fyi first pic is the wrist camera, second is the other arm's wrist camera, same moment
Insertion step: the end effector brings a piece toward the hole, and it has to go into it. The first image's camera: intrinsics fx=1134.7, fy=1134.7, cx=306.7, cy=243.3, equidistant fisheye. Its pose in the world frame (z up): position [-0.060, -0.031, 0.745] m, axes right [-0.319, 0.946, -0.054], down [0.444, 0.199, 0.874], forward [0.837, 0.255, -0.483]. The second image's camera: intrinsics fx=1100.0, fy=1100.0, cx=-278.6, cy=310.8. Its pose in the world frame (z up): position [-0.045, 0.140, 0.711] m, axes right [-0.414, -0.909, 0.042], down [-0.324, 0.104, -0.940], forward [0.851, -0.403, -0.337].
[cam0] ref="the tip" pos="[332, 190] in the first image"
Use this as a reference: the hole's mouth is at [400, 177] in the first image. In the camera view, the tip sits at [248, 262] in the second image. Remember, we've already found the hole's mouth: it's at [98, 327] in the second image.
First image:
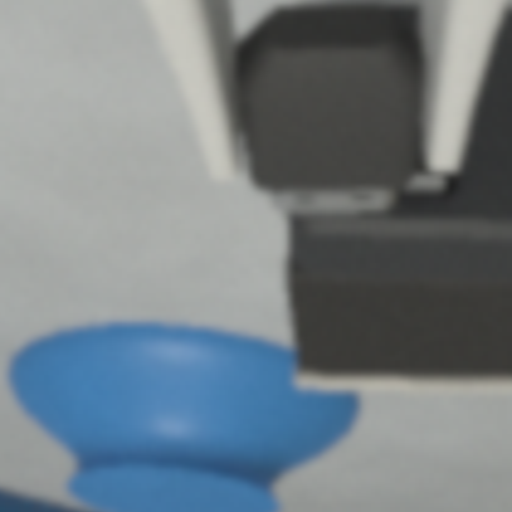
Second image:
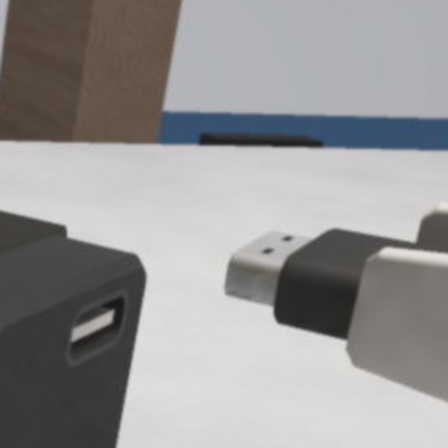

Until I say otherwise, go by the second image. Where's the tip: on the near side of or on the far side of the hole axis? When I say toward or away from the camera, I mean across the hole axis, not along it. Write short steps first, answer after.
The second image: tip at [248, 262], hole at [98, 327]
The first image: tip at [332, 190], hole at [400, 177]
Let g be the gap along the axis, d the offset away from the second image's camera, and s the offset downward in the second image
s ≈ -14.5 mm
In the second image it looks 16.6 mm out along the axis: 0.93 g + 0.38 d + 0.02 s = 16.6
In the first image it looks -8.8 mm across the axis (right is positive): -0.96 d + 0.27 s = -8.8
Solving: g = 16.1 mm, d = 5.1 mm
Answer: far side

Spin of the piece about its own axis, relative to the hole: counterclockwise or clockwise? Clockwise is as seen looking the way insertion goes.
counterclockwise
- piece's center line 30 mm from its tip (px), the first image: [330, 48]
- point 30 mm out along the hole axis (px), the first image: [406, 50]
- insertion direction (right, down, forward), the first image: [0.05, 0.49, 0.87]
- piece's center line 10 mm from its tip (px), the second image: [323, 278]
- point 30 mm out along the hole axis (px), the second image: [311, 389]
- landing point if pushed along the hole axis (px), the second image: [138, 237]
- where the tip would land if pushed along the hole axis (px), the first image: [335, 250]

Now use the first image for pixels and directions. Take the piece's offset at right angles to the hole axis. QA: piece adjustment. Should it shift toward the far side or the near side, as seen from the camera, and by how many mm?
Far side, 12.1 mm

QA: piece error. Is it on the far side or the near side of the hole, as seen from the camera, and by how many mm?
Near side, 12.1 mm
